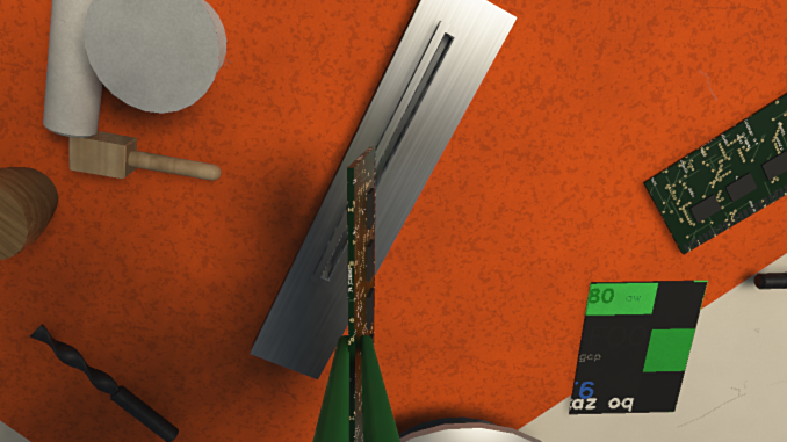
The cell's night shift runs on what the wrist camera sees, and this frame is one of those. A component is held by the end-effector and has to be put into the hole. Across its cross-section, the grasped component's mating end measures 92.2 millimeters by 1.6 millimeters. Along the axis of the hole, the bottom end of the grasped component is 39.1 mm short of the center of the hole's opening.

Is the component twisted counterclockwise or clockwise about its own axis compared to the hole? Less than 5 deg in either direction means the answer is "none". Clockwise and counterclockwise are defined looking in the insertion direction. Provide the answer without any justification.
counterclockwise

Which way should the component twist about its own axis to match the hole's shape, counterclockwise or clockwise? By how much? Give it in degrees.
26 deg clockwise

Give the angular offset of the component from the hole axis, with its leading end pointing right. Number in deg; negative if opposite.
9

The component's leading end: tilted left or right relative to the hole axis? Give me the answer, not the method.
right

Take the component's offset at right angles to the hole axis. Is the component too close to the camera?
No.

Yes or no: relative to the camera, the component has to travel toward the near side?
Yes

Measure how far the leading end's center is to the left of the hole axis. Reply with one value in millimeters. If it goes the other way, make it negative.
8.3

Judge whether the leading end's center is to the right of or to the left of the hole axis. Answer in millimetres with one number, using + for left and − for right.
8.3

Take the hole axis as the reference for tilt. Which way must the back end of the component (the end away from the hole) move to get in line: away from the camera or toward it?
Away from the camera

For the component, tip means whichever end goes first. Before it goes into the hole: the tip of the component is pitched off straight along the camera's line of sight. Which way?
Away from the lens

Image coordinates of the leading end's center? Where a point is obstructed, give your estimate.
[372, 302]

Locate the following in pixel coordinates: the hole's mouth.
[382, 167]

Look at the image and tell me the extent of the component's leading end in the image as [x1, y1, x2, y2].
[368, 154, 375, 429]

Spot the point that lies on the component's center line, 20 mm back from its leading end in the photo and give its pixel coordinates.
[361, 331]

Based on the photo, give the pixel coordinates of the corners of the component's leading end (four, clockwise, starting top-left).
[370, 154], [375, 154], [373, 429], [368, 428]

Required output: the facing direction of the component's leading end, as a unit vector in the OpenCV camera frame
[0.14, -0.29, 0.95]

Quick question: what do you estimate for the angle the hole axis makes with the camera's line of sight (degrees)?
15

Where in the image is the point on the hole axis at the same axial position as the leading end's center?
[389, 204]

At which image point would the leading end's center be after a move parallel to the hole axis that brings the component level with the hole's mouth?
[368, 250]
